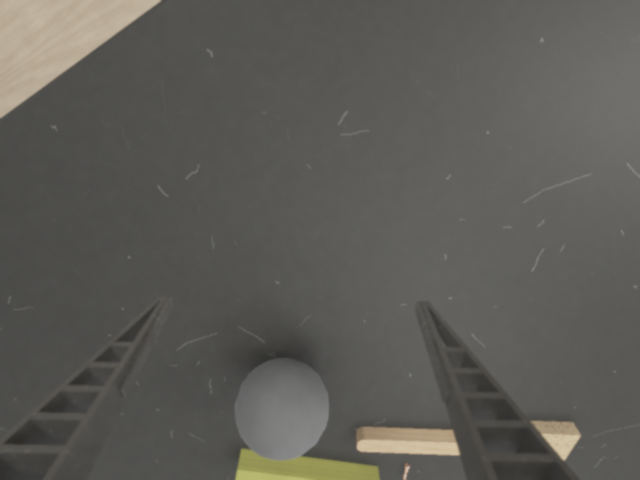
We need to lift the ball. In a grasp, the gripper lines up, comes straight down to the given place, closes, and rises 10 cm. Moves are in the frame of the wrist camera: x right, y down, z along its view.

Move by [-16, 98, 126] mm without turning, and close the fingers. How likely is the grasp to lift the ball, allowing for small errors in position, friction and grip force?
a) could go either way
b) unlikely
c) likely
c
